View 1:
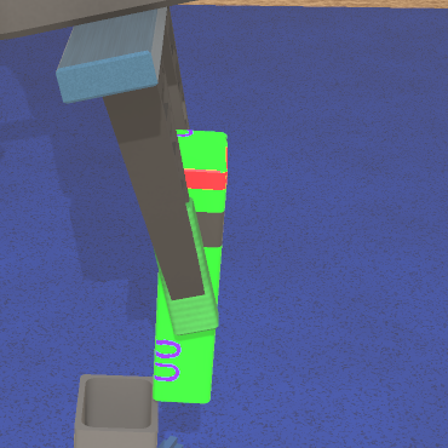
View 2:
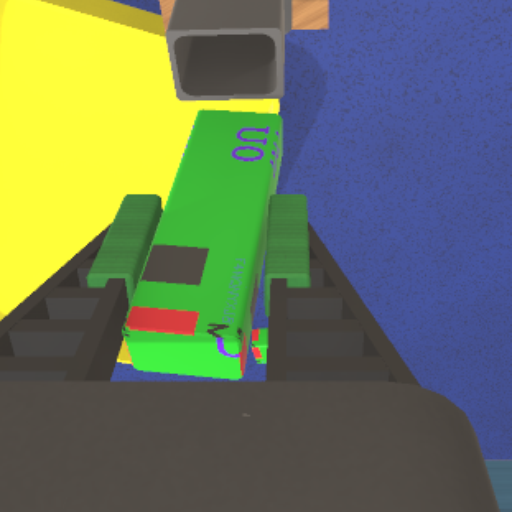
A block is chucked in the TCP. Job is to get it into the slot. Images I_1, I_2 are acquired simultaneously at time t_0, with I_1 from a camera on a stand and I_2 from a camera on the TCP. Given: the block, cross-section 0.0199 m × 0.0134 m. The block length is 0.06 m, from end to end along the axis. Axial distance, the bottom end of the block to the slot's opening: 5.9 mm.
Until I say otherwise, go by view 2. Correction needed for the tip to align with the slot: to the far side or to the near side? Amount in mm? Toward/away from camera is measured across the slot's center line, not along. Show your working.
View 2: tip at (240, 132), slot at (226, 66)
View 1: tip at (182, 378), slot at (117, 402)
Let g be the gap along the axis, d the offset away from view 2's camera, and s the offset to the right in view 2
s ≈ 5.0 mm
In view 2 it looks 15.0 mm out along the axis: 0.55 g + 0.83 d - 0.03 s = 15.0
In view 1 it looks 6.1 mm out along the axis: 0.86 g - 0.1 d + 0.5 s = 6.1
Solving: g = 5.9 mm, d = 14.4 mm
Answer: 14.4 mm to the near side

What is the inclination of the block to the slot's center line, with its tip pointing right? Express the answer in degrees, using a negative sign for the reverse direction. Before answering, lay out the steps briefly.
Tip at (240, 132)
50 mm back along its center line: (196, 307)
If it were straight, that would be at (224, 307)
The difference has a component of 28.3 px left
At about 5.57 px/mm, that's 28.3 / 5.57 = 5.1 mm
Its back end leans asin(5.1 / 50) = 6° that way, so its tip points right
Answer: 6

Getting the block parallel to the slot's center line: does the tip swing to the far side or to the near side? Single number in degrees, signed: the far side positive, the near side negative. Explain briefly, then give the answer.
If it were straight, the block would be seen about 39° from end-on
It's seen about 40° from end-on
Its back end leans 40 - 39 = 1° to the far side, so its tip points to the near side
Answer: 1

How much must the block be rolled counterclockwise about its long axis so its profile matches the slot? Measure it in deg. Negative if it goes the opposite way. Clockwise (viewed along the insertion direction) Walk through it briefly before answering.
Across its tip, its midline runs from (199, 130) to (282, 135)
Matched to the slot, that would run from (199, 131) to (282, 134)
So it's rolled about 2° clockwise
Answer: 2
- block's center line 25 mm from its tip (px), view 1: (187, 288)
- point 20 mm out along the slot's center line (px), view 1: (120, 327)
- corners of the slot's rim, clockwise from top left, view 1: (86, 377), (152, 379), (151, 429), (80, 426)
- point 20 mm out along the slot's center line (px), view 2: (219, 119)
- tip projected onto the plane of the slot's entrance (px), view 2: (242, 117)
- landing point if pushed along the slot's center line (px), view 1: (180, 399)
